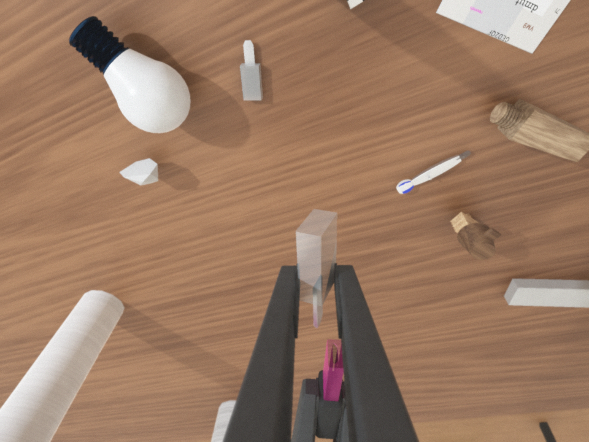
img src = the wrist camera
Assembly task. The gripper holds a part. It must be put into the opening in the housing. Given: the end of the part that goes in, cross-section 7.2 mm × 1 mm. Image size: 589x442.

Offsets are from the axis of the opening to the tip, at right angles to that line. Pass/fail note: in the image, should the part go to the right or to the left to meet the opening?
To the right
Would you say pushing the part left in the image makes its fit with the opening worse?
Yes
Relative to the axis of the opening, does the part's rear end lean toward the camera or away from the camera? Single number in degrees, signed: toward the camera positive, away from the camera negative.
1.4
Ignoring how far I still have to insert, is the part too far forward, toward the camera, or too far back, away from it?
It's too far back.
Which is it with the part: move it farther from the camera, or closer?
Move it closer to the camera, 6.8 mm.
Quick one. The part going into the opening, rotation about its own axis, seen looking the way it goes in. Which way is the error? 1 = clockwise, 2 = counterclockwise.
1
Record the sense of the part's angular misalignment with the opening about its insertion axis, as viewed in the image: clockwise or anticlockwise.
clockwise
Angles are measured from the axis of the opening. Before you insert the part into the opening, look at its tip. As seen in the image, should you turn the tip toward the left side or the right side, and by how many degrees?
The left side, 5.1 degrees
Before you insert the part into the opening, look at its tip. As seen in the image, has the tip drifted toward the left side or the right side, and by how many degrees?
The right side, 5.1 degrees
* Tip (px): (318,324)
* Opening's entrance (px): (335,353)
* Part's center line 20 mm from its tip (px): (318,278)
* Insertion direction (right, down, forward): [-0.04, 0.87, 0.49]
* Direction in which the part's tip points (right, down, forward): [0.05, 0.87, 0.49]
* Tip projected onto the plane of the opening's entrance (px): (317,333)
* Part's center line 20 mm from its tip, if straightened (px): (324,277)
